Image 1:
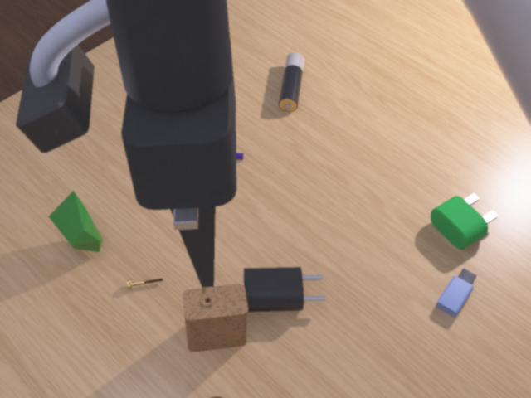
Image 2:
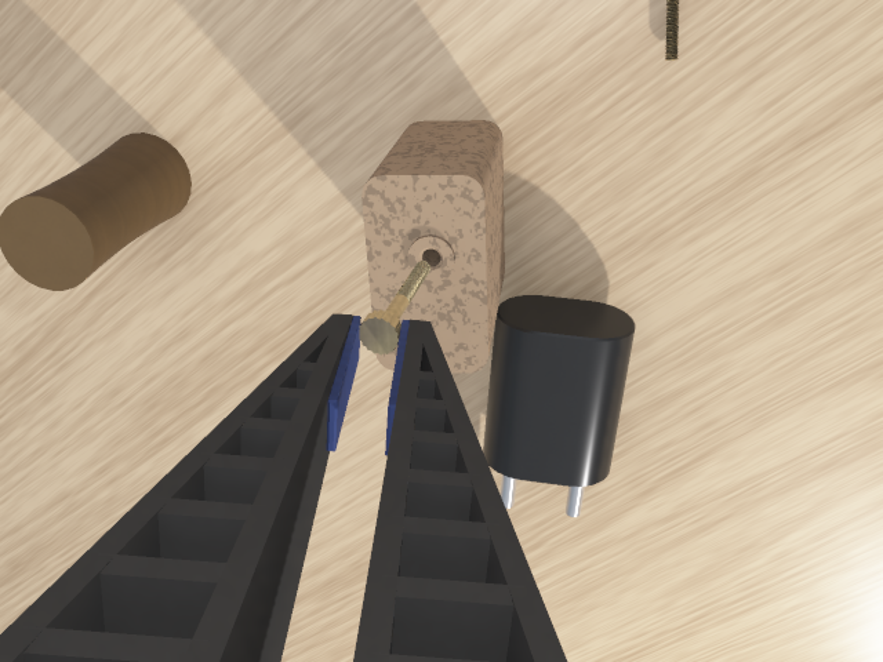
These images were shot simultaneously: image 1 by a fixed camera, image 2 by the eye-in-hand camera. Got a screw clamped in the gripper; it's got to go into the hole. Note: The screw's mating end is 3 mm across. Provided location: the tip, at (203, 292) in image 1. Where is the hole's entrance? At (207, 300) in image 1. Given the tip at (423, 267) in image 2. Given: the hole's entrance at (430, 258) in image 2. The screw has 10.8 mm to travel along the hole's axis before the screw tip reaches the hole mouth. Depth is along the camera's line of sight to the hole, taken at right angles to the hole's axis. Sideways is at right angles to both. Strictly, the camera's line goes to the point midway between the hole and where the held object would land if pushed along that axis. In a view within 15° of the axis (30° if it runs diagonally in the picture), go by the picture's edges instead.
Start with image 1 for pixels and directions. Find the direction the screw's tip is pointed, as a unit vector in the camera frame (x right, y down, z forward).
[-0.10, 0.52, 0.85]

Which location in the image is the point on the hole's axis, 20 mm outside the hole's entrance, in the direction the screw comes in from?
(206, 285)

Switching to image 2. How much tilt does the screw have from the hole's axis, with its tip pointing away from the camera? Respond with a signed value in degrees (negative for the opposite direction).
-6

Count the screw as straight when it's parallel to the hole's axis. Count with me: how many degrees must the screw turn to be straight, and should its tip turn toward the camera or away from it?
6 degrees, away from the camera.

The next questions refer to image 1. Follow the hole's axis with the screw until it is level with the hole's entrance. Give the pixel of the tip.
(204, 300)

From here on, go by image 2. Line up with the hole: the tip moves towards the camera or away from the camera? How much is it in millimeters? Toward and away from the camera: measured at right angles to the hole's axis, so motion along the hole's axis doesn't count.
Away, 2.4 mm

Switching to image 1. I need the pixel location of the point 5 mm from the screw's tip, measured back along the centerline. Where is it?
(203, 289)

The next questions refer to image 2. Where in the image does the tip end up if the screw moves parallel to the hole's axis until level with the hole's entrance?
(431, 247)

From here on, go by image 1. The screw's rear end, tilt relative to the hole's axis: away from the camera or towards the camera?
Towards

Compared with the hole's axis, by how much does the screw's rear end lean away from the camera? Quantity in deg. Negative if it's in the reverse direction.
-7
